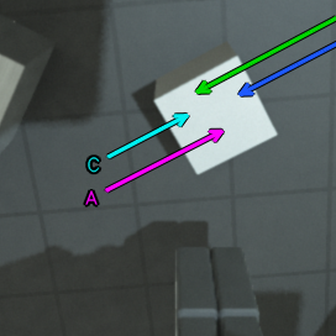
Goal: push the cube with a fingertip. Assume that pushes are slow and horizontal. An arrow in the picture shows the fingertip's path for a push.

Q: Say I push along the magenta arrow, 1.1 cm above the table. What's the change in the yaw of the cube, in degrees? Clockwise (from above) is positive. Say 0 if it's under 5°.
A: -46
